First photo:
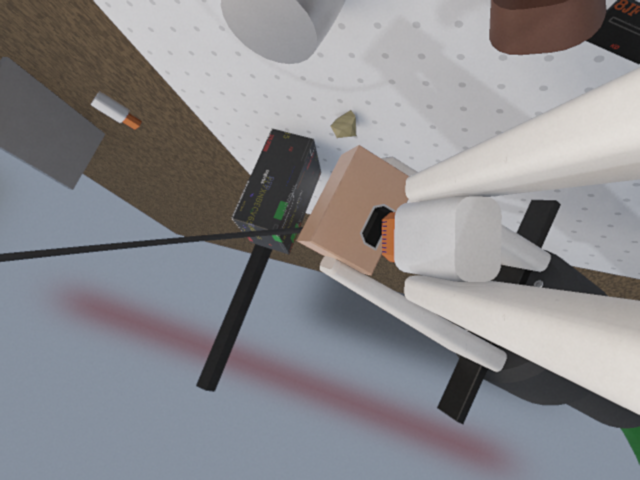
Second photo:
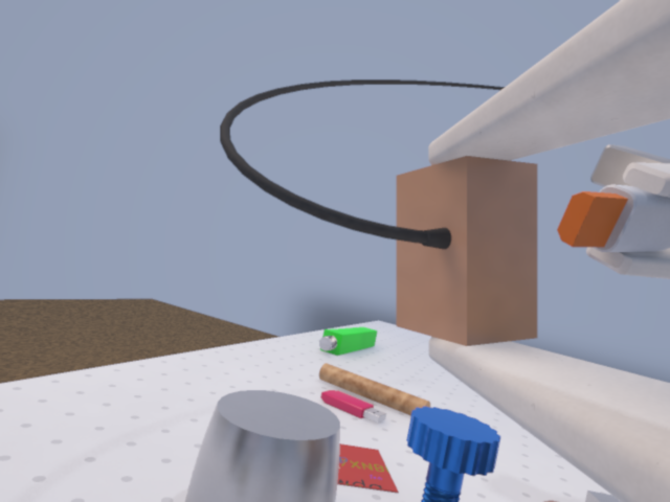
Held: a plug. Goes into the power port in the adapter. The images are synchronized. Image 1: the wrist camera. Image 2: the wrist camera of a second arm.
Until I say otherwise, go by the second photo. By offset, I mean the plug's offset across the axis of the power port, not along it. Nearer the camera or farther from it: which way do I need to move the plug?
Nearer the camera.
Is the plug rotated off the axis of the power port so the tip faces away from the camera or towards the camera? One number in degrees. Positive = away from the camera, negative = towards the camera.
0
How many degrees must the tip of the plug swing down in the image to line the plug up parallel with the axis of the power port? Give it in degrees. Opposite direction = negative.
0
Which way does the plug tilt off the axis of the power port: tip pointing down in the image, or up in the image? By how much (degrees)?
0 degrees
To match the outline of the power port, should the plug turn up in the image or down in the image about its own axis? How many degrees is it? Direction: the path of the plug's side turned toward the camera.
Up, 28 degrees
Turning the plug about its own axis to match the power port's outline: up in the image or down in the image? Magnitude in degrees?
Up, 28 degrees
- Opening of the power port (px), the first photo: [376, 225]
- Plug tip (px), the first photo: [391, 236]
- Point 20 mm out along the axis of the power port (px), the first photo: [397, 224]
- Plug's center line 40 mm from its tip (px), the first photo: [458, 238]
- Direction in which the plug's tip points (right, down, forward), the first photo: [-0.26, -0.02, 0.96]
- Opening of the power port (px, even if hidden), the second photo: [514, 239]
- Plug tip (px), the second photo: [573, 217]
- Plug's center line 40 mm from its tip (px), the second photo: [651, 220]
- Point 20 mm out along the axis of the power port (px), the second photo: [564, 240]
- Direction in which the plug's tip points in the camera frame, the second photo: [-0.91, 0.01, -0.42]
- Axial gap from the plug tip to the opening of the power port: 2.87 cm
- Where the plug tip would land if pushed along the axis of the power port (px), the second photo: [504, 214]
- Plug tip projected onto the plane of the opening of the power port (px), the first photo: [361, 236]
